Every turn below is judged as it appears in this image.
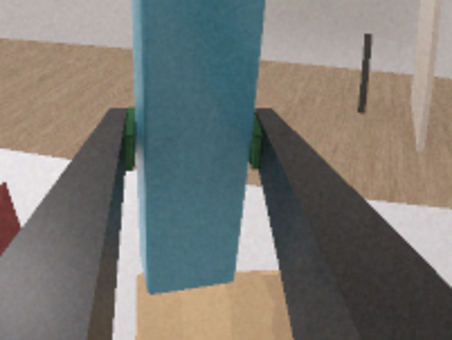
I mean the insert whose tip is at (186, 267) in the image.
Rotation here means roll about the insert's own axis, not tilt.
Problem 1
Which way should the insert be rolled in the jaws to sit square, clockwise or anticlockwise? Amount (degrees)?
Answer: Clockwise, 10 degrees
